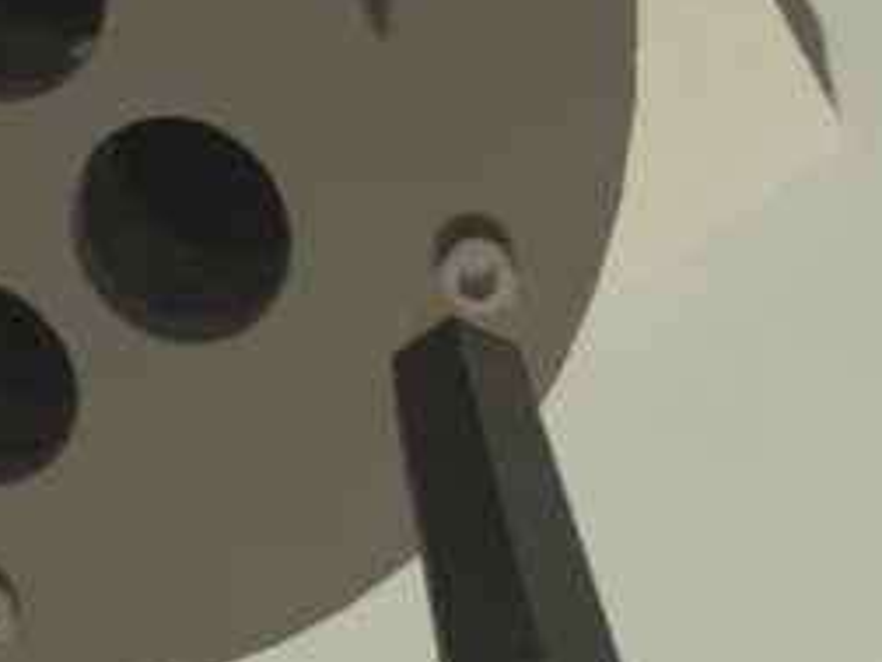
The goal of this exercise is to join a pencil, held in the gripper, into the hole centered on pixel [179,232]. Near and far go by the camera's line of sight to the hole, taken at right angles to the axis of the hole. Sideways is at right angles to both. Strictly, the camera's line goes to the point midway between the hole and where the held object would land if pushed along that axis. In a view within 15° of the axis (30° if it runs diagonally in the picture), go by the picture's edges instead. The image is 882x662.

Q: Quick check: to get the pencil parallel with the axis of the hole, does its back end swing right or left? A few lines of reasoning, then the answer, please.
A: Leading end at (435, 294)
30 mm back along its center line: (485, 498)
If it were straight, that would be at (404, 493)
The difference has a component of 77.5 px right
At about 20.81 px/mm, that's 77.5 / 20.81 = 3.7 mm
Its back end leans asin(3.7 / 30) = 7° that way, so its leading end points left
Final answer: Left
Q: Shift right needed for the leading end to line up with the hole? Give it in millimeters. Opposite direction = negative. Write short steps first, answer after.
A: Leading end at (435, 294), hole at (179, 232)
Gap along the axis ≈ 12.8 mm
Pushed straight in, it lands at (444, 231)
Its miss has a component of 252.4 px right
Scale that way ≈ 15.92 px/mm
Offset = 252.4 / 15.92 = 15.9 mm
Final answer: -15.9
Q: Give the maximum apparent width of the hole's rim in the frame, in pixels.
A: 235
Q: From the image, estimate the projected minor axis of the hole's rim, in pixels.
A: 208
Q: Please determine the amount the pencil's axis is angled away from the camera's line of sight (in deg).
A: 19
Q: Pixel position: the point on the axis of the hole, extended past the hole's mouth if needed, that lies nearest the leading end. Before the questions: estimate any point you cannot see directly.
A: (147, 295)
